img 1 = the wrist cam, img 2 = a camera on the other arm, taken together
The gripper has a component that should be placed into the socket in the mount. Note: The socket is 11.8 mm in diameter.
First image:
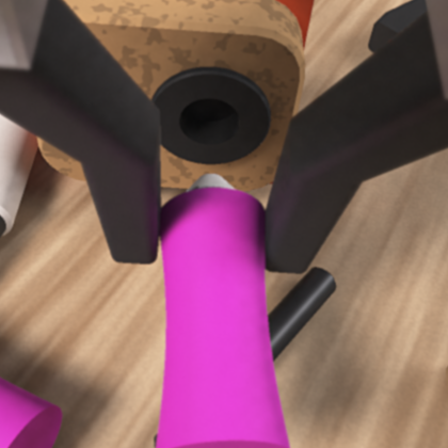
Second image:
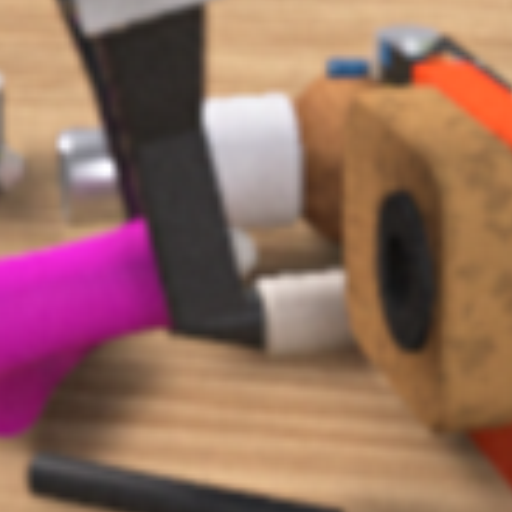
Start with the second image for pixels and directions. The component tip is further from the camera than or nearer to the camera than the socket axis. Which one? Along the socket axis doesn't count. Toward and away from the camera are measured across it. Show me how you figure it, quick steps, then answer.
The second image: tip at [250, 249], socket at [396, 272]
The first image: tip at [210, 181], socket at [209, 122]
Let g be the gap along the axis, d the offset away from the second image's camera, and s the offset downward in the second image
s ≈ -5.3 mm
In the second image it looks 19.9 mm out along the axis: 0.96 g + 0.28 d = 19.9
In the first image it looks 0.5 mm across the axis (right is positive): -0.95 d + 0.32 s = 0.5
Solving: g = 21.4 mm, d = -2.3 mm
Final answer: nearer
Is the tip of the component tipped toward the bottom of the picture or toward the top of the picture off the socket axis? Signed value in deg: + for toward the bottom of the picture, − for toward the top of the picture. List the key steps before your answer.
Tip at [250, 249]
30 mm back along its center line: [44, 304]
If it were straight, that would be at [37, 270]
The difference has a component of 34.4 px toward the bottom of the picture
At about 7.33 px/mm, that's 34.4 / 7.33 = 4.7 mm
Its rear end leans asin(4.7 / 30) = 9° that way, so its tip points toward the top of the picture
Final answer: -9
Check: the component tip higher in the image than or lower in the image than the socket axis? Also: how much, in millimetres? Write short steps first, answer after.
Tip at [250, 249], socket at [396, 272]
Gap along the axis ≈ 21.5 mm
Pushed straight in, it lands at [397, 235]
Its miss has a component of 37.0 px toward the top of the picture
Scale that way ≈ 6.98 px/mm
Offset = 37.0 / 6.98 = 5.3 mm
Final answer: higher, 5.3 mm
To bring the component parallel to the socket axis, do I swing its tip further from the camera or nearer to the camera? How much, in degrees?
nearer, 1°
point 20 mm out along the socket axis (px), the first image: [206, 198]
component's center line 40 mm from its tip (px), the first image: [222, 436]
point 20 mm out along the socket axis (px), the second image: [261, 286]
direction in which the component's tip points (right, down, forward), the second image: [0.91, -0.28, 0.30]
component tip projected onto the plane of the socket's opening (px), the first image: [213, 99]
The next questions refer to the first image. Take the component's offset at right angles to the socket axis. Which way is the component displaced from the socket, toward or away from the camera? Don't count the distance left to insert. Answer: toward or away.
toward
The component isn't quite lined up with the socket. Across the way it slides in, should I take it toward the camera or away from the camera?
away
